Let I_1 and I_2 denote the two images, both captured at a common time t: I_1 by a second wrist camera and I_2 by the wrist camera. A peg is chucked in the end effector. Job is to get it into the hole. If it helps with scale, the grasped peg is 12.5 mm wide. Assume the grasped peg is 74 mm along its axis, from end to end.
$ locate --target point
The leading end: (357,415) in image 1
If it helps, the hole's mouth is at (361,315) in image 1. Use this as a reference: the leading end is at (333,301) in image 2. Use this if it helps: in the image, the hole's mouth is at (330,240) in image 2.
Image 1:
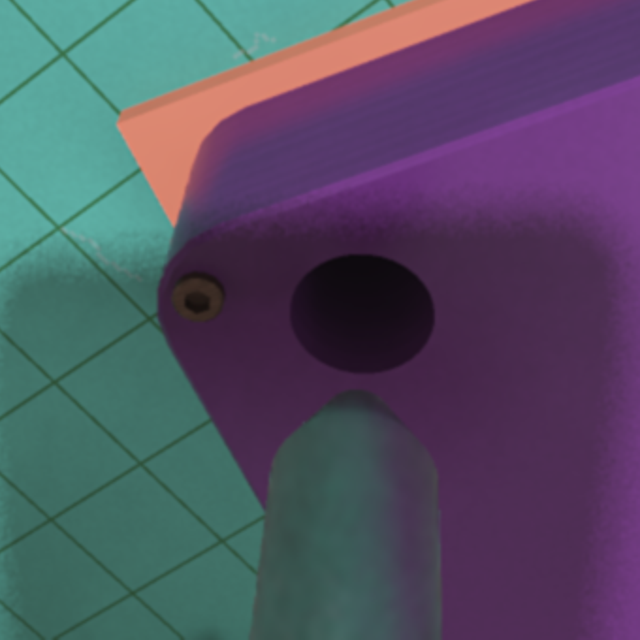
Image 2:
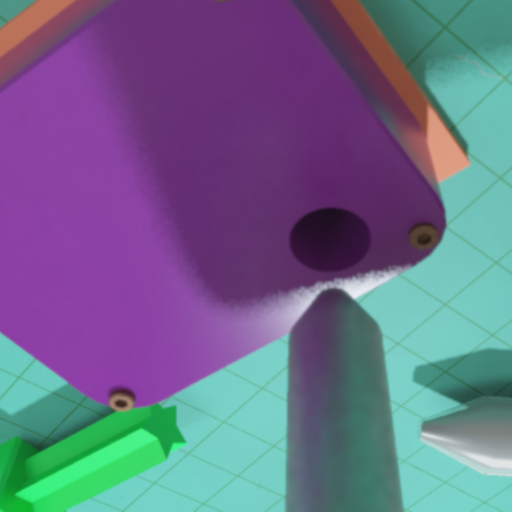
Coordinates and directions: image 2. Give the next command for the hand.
It's lined up and straight, so slide it straight in.
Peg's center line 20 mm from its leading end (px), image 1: (347,612)
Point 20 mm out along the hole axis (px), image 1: (354,472)
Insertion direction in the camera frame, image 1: [0.07, -0.44, 0.90]
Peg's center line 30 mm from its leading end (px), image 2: (343,494)
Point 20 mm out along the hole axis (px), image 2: (335,334)
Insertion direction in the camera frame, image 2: [-0.05, -0.55, 0.83]
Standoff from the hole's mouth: 0.0135 m
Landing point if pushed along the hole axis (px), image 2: (330,240)
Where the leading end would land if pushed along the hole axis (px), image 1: (362,315)
